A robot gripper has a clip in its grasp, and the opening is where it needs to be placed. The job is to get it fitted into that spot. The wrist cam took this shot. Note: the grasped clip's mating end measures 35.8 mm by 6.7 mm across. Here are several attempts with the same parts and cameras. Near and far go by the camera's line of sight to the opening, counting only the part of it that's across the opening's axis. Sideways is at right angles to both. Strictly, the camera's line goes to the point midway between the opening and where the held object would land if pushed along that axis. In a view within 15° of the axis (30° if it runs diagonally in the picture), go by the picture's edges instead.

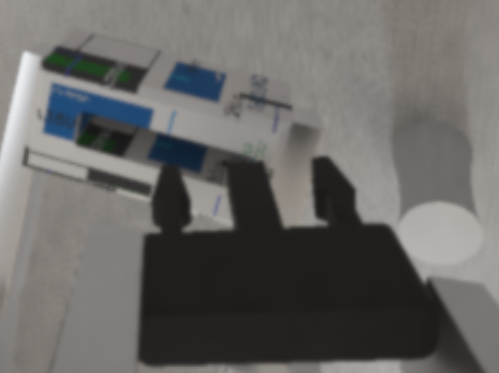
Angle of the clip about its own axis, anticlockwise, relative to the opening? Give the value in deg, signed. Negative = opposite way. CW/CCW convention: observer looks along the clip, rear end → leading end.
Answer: 16.3
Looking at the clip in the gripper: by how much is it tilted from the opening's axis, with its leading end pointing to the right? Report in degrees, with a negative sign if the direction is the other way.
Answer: -9.1
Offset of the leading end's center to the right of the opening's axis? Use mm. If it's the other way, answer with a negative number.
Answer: 16.8

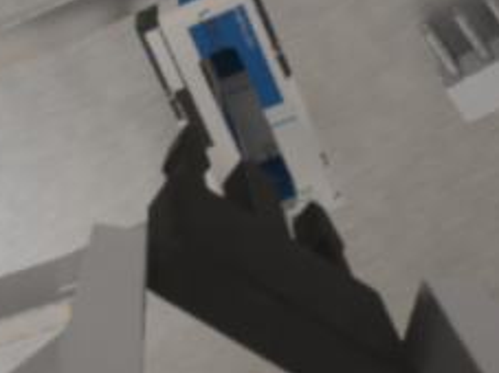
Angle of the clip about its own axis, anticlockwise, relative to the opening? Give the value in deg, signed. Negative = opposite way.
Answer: 33.1
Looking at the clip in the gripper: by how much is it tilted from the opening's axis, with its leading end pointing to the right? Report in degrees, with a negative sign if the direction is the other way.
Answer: 0.1
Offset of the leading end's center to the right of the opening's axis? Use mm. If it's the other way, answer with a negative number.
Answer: -3.1
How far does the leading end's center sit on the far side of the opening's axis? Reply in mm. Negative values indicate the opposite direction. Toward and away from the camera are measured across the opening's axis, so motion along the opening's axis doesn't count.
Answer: 5.6

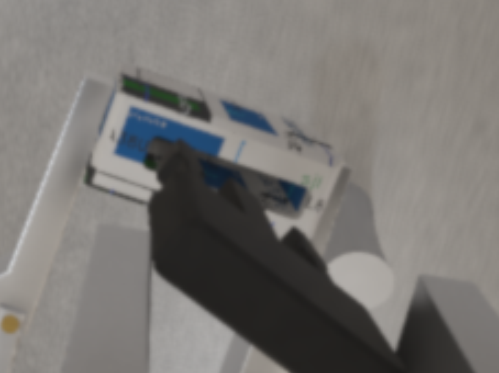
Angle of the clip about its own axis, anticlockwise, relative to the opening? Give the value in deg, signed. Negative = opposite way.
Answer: -19.0
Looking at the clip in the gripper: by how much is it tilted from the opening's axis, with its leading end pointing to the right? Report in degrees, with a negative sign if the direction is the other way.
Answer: -0.3
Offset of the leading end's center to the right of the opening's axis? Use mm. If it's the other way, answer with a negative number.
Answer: -0.5
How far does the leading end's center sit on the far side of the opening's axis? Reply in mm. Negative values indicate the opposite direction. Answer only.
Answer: -2.1

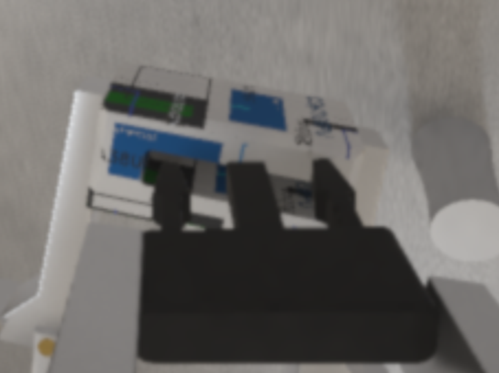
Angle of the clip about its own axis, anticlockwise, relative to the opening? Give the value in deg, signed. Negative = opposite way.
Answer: 11.2
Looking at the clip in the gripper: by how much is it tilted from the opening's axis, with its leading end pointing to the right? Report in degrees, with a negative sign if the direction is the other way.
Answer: -6.0
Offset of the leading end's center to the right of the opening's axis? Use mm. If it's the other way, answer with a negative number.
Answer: 2.3
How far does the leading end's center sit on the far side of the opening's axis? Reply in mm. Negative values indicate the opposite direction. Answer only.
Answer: -3.5

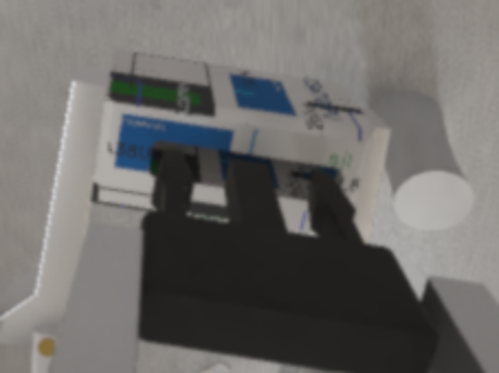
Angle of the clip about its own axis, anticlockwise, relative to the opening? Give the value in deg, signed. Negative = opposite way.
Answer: 0.0
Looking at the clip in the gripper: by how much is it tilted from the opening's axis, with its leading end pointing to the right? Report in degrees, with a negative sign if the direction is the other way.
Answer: 0.0
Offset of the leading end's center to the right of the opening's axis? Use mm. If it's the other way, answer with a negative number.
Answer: 0.0
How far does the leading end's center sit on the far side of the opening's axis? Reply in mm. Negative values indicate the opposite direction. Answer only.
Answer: 0.0

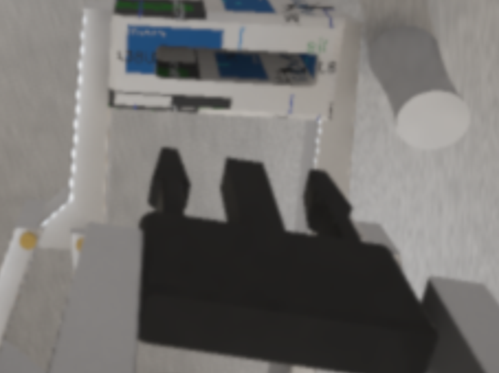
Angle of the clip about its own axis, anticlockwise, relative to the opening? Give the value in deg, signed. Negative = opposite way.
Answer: -5.6
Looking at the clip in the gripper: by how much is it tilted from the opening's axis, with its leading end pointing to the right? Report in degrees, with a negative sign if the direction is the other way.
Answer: -0.9
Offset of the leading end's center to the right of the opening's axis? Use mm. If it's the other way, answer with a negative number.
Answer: -4.8
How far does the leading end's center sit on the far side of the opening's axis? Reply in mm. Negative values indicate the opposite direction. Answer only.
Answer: 11.0

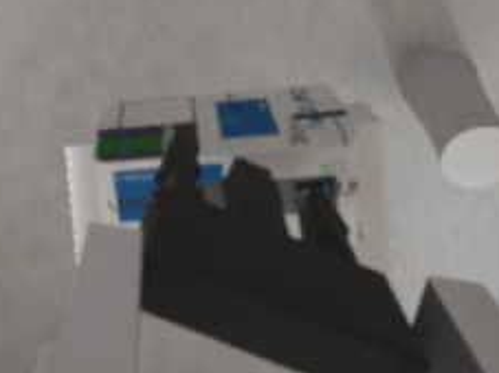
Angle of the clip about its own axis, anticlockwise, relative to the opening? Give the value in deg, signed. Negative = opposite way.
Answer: -29.1
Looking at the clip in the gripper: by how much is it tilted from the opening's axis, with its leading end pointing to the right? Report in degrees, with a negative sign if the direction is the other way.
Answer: 0.0
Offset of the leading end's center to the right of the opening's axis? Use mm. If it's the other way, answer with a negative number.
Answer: 1.3
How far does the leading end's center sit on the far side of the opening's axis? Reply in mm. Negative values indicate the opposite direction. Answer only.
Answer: -6.4

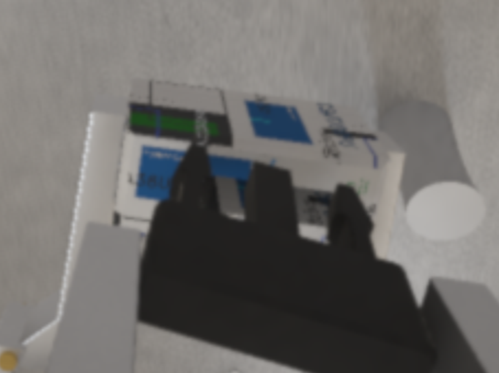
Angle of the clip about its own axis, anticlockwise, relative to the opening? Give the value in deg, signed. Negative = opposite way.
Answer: -6.0
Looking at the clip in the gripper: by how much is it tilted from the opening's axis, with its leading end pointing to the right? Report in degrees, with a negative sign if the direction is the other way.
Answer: 5.1
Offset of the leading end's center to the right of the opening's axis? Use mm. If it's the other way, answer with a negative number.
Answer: 2.0
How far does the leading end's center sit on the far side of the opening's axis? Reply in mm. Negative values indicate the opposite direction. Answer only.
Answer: -5.9
